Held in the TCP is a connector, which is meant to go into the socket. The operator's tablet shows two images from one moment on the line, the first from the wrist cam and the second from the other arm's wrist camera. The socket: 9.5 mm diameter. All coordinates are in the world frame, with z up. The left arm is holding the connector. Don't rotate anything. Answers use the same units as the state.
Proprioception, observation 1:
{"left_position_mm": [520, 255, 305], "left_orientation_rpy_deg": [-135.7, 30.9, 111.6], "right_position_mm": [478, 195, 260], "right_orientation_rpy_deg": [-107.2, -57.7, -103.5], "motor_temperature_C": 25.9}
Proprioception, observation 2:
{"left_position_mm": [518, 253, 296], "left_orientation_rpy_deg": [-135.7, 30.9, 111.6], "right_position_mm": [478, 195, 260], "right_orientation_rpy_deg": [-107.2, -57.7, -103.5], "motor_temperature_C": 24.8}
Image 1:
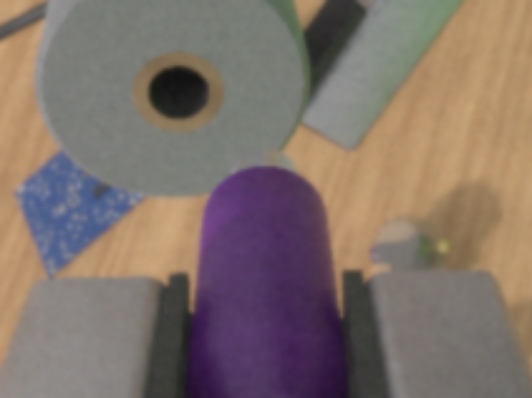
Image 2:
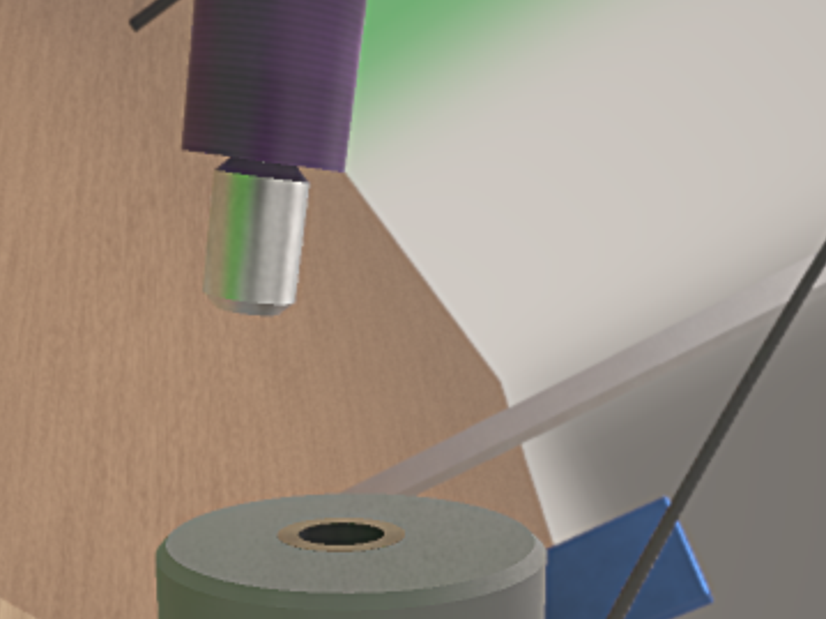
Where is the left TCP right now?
[518, 253, 296]
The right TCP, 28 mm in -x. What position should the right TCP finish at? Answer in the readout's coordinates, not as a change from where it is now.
[450, 195, 260]
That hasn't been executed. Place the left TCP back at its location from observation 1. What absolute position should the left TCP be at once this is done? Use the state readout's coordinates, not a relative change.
[520, 255, 305]
